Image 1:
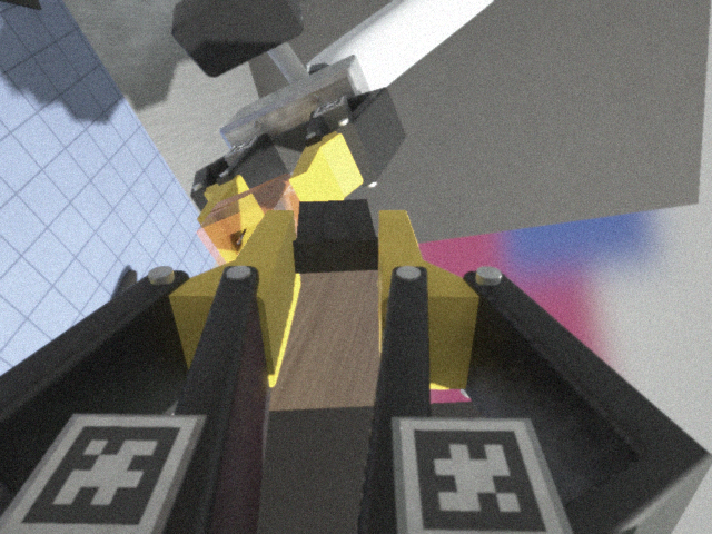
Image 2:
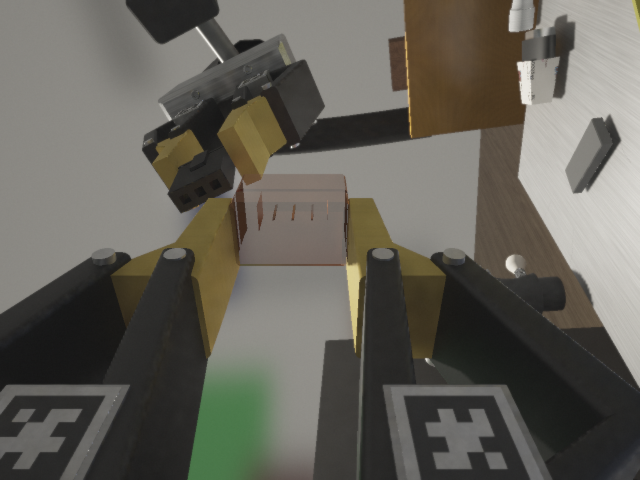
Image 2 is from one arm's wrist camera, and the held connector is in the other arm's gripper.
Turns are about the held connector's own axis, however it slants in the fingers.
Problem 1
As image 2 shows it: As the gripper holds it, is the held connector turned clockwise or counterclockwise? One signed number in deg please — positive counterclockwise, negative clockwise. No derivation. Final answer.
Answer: 0
